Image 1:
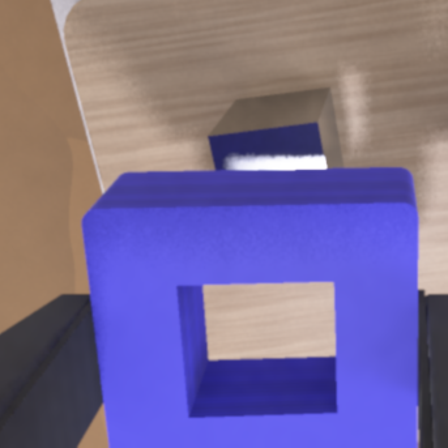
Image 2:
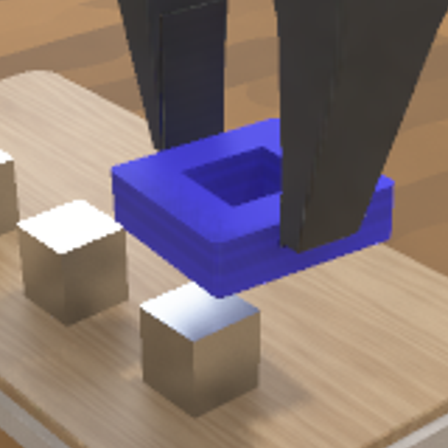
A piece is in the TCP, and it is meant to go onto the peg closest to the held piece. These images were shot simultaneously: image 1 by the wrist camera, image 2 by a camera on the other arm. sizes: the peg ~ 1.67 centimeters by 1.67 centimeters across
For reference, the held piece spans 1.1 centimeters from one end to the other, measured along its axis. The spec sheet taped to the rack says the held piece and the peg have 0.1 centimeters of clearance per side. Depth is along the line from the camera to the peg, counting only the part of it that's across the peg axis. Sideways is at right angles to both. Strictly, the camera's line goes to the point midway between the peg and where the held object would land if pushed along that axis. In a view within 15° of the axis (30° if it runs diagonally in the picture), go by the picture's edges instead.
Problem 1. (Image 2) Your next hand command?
Turn the piece 8 deg anticlockwise, as seen from its rear end. Move the piece 9.4 mm to the left and 7.9 mm nearer to the camera. Then push it straight on.
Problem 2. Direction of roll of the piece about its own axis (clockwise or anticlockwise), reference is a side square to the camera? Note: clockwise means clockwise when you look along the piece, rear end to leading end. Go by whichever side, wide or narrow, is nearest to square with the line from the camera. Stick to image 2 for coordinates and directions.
anticlockwise
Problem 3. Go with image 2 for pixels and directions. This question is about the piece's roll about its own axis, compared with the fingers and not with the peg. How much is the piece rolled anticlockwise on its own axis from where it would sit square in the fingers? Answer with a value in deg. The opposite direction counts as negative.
0
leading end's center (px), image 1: (272, 299)
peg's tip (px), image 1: (272, 180)
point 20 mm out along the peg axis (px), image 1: (242, 249)
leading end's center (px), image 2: (249, 229)
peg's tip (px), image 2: (199, 307)
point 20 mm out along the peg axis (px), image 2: (198, 213)
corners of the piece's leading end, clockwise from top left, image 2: (111, 220), (276, 168), (395, 238), (216, 301)
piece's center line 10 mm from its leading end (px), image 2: (248, 180)
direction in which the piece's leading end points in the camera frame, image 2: [0.07, 0.77, 0.63]
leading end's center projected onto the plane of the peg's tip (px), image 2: (248, 286)
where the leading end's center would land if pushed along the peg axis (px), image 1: (287, 252)
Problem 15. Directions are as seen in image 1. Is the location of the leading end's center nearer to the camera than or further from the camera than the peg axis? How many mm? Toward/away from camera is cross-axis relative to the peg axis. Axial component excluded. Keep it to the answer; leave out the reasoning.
further, 10.8 mm
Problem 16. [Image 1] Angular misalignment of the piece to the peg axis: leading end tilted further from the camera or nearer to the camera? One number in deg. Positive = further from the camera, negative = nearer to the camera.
+1
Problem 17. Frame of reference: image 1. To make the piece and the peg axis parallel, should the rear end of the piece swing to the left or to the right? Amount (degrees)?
left, 2 deg
